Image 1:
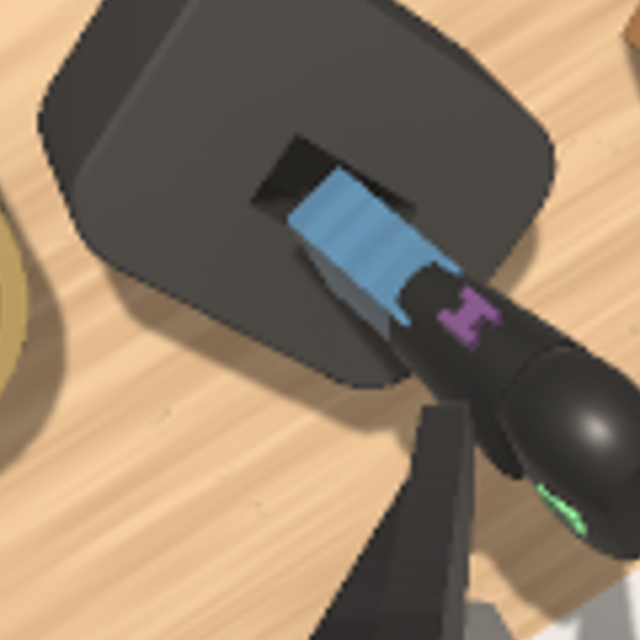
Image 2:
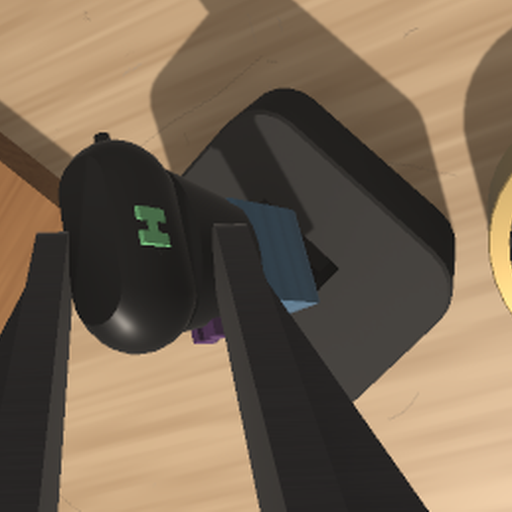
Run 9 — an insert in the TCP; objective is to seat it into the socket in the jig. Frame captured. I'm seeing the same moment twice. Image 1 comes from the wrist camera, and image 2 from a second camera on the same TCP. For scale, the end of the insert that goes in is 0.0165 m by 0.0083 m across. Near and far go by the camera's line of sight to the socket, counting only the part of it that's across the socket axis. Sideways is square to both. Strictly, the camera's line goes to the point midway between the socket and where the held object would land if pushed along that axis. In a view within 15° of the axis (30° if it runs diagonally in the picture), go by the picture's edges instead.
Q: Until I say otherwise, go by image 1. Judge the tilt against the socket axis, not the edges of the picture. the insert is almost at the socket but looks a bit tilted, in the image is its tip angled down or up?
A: its tip is angled up.

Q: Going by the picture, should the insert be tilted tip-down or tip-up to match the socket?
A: tip-down

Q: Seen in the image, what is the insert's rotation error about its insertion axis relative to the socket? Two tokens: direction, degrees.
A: clockwise 22.0

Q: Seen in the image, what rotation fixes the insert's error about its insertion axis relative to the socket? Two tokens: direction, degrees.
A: anticlockwise 22.0

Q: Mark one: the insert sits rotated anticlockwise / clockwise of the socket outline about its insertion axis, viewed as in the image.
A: clockwise

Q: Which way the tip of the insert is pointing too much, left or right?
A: It points too much to the left.

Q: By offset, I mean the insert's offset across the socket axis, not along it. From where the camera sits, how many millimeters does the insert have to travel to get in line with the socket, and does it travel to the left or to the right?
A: 2 mm, to the right

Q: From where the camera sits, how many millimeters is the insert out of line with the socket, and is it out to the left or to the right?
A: 2 mm, to the left

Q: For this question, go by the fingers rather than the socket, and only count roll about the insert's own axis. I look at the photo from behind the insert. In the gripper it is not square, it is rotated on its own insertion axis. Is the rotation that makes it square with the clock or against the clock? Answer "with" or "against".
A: with

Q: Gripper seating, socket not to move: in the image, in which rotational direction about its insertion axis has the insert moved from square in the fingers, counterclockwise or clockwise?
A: Counterclockwise
